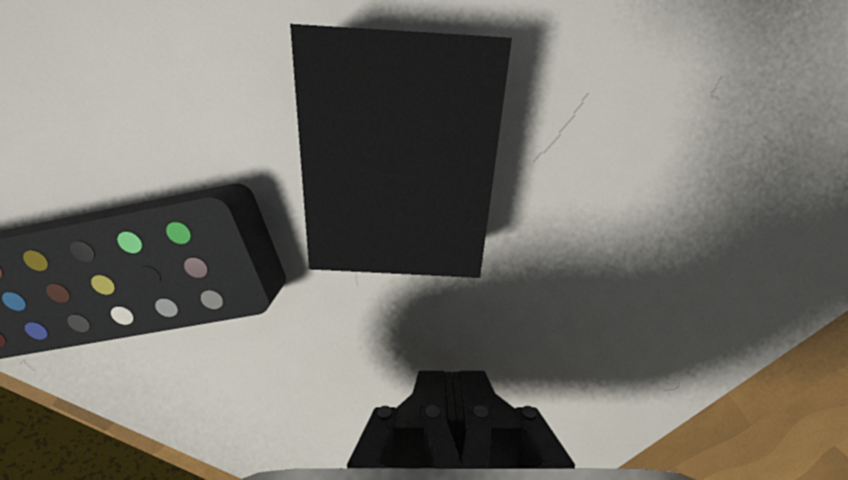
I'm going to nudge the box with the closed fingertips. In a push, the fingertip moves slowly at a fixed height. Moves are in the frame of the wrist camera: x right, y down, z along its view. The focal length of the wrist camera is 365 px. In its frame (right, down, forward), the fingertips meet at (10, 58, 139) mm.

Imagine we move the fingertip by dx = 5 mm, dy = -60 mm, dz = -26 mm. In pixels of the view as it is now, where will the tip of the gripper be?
(472, 233)

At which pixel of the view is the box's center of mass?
(400, 158)

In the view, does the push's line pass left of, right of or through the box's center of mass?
Right of it

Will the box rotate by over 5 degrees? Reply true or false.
true
